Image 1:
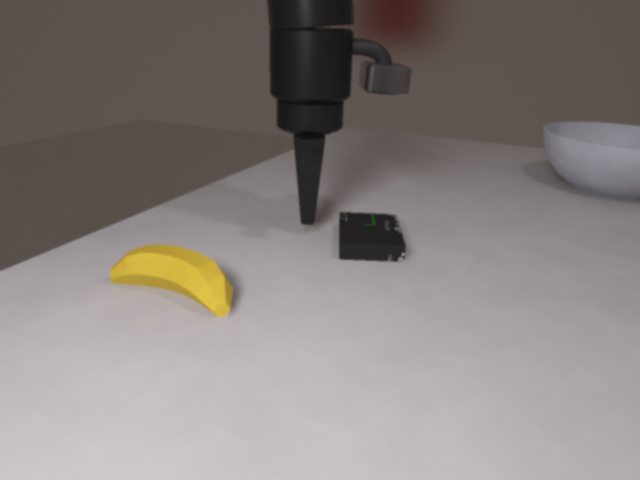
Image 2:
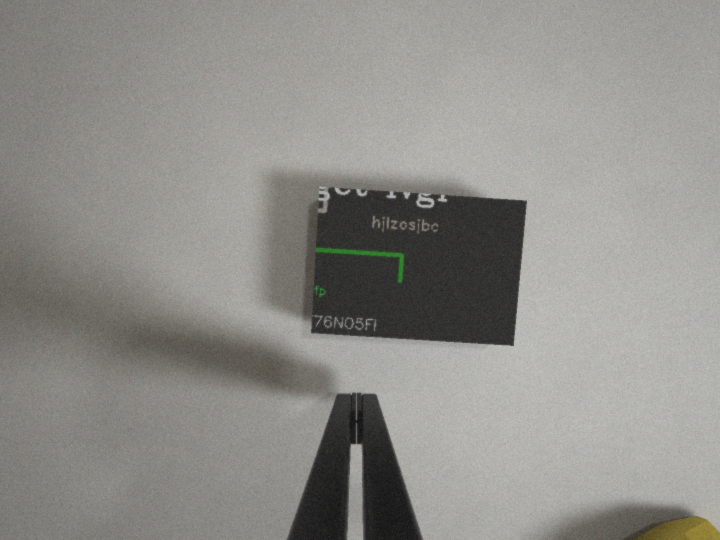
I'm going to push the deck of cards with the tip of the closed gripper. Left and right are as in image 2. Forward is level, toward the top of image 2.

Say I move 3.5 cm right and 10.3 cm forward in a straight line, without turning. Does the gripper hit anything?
Yes
